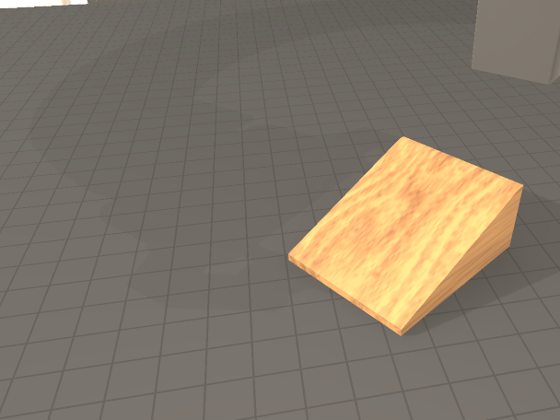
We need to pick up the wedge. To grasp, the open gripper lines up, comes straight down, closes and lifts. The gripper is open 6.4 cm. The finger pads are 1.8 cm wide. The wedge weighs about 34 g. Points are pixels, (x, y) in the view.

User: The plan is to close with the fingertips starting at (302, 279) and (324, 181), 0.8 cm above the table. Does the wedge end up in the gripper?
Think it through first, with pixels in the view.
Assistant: Way in: clear.
The fingers overlap it by 0.6 cm from their tips.
They meet a corner or a slope.
That's too steep for friction to hold.
Answer: No
